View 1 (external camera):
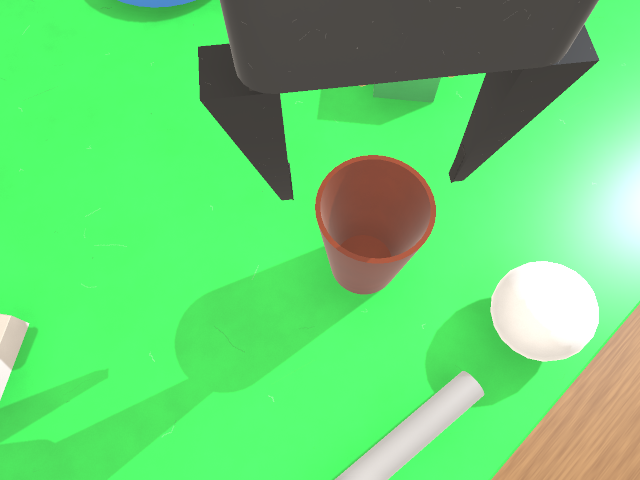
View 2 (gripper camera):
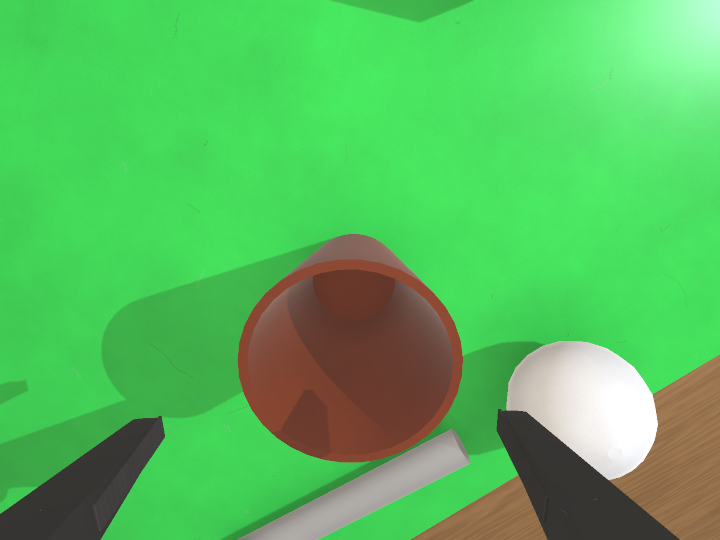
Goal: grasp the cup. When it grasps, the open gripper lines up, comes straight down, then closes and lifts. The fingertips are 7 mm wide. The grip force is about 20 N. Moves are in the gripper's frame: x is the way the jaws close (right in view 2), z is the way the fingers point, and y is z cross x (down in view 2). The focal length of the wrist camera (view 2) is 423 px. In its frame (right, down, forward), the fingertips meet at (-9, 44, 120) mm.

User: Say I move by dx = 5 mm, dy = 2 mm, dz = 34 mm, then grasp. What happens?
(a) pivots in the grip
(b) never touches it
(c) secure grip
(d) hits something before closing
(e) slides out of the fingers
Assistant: c
